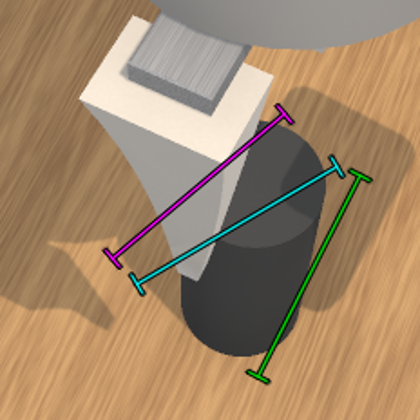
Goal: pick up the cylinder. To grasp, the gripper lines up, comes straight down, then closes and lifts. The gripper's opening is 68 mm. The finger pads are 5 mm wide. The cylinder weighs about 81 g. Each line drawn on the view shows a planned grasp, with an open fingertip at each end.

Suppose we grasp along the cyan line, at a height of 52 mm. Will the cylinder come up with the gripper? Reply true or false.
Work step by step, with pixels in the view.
Open fingertips: (137, 284) and (336, 166)
Way in: clear.
The fingers overlap it by 28 mm from their tips.
Width at the pads: 37 mm
Once gripped, the pads press on it head-on.
Weight: about 81 g
Center of mass: (246, 246), 3 mm horizontally from the middle of where it's gripped
The pads can hold that.
Answer: true
